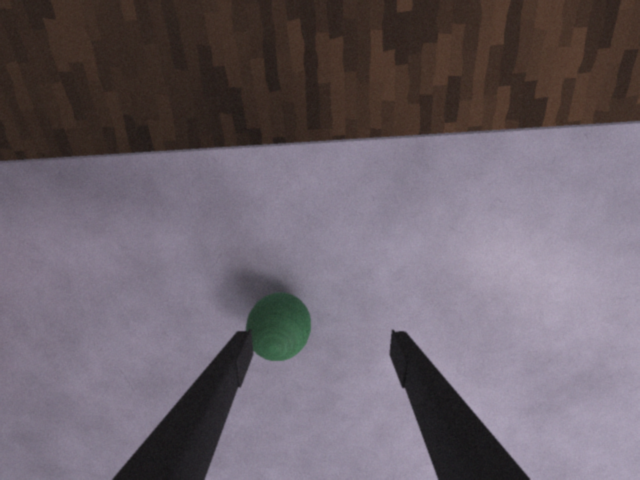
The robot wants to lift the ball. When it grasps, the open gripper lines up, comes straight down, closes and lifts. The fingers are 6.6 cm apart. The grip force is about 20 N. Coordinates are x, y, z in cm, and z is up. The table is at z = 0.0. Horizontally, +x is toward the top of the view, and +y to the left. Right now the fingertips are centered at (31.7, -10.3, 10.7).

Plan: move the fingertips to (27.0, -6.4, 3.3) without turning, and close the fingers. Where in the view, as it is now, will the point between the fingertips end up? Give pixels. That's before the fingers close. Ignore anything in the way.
(275, 326)

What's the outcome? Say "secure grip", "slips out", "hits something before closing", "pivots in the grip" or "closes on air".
secure grip
